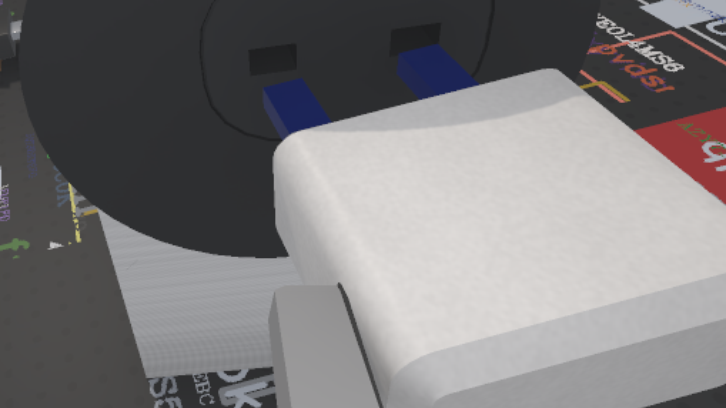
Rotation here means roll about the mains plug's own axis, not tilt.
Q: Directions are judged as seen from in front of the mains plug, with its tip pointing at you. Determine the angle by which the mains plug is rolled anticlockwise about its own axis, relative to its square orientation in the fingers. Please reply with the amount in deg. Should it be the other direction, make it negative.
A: -9.8
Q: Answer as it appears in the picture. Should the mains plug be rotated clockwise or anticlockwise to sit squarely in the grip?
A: clockwise
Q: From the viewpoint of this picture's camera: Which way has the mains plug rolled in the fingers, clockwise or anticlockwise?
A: anticlockwise
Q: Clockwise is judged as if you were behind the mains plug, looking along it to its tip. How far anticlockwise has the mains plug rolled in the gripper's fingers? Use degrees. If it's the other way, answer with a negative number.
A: 9.8
